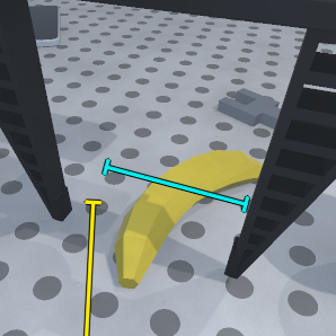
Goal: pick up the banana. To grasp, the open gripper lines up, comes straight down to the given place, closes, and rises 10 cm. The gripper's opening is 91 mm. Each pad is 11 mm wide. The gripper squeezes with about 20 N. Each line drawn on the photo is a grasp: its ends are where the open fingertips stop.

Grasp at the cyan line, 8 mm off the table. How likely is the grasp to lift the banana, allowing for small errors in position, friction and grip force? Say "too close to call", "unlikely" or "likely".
likely
